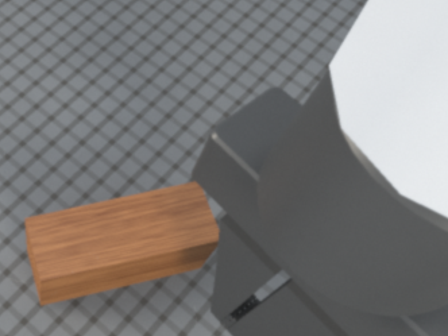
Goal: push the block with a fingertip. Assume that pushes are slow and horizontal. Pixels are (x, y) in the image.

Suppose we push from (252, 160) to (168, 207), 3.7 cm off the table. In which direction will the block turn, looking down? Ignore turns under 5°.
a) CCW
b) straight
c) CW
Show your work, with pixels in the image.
In the image, it goes mostly left.
The center of mass is at (117, 244). Projected to the push's height, it's at (121, 234).
The push's line passes through the center of mass.
Pushing left, through the center of mass, slides it with almost no turn.
Answer: b
